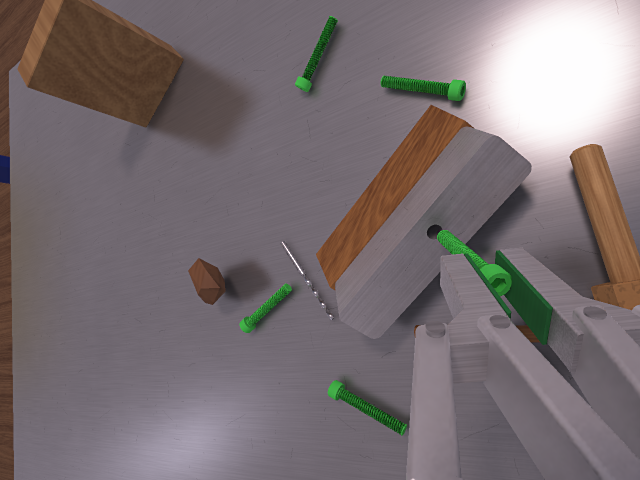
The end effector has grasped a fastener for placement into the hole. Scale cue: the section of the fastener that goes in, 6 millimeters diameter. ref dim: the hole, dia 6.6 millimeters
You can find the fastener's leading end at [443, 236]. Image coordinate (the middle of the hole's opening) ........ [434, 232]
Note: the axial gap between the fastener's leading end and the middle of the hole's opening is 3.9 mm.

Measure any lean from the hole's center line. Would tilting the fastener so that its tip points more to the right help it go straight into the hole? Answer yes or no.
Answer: yes
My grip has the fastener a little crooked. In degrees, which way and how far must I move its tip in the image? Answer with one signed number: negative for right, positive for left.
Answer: -3°
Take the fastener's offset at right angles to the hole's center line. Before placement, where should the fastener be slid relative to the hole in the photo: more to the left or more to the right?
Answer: It should be slid more to the left.
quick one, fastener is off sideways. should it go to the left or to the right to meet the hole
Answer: to the left
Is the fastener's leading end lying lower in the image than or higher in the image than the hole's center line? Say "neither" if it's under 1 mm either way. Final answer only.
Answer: neither
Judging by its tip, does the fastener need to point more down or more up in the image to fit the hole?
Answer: up
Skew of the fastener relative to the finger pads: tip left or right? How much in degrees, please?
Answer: 6° left
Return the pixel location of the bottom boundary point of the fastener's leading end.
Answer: [442, 242]
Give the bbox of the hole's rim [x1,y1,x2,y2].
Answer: [426, 224, 442, 239]
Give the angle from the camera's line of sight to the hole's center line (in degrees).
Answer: 29
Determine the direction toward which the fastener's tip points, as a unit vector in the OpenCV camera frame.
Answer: [-0.09, -0.35, 0.93]
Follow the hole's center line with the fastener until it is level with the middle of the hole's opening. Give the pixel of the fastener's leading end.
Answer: [440, 232]
